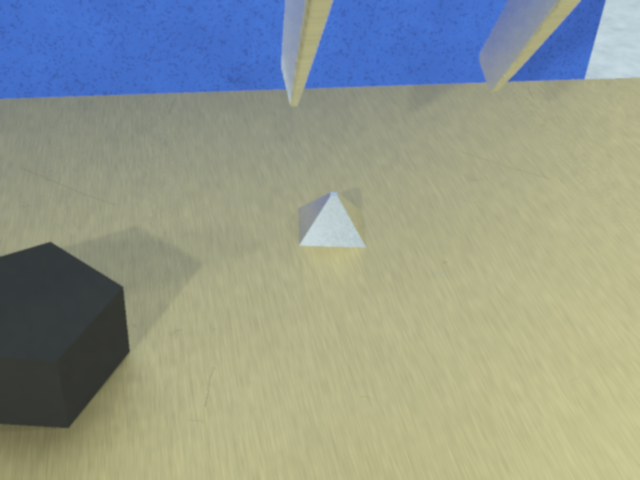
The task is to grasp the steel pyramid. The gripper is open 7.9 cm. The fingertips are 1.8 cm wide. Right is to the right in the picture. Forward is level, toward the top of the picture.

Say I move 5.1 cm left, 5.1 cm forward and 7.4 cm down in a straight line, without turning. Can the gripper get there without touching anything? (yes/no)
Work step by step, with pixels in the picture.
Path of the gripper's tip: (391, 80) to (263, 170)
Height above the table: 9.1 cm to 1.7 cm
Nothing is in the way.
Answer: yes
